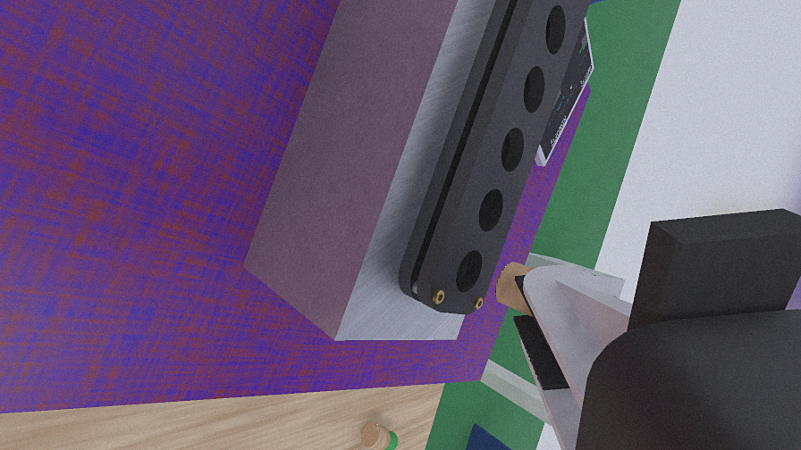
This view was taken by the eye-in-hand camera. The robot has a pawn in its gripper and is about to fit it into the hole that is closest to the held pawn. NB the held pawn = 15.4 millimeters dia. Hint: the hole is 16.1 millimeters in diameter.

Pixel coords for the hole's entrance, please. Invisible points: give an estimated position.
(469,271)

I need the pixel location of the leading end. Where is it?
(506,281)

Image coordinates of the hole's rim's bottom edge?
(461,292)

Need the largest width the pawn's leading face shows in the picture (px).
40 px

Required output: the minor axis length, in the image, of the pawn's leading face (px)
17 px

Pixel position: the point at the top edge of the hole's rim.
(477,250)

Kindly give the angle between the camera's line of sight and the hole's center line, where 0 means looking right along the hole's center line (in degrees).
61°

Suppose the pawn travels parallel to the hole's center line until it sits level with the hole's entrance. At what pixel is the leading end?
(479,271)

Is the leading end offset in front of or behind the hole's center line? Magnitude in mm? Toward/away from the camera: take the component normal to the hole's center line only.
Behind, 6.8 mm

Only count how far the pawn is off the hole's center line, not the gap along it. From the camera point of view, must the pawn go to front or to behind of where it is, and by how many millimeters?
To front, 6.8 mm

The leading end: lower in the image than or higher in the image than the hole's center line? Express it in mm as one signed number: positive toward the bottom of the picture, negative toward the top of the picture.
-1.3

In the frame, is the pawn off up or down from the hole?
up

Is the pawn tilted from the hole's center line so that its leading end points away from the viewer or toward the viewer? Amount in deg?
0°

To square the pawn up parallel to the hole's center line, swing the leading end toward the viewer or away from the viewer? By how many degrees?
0°
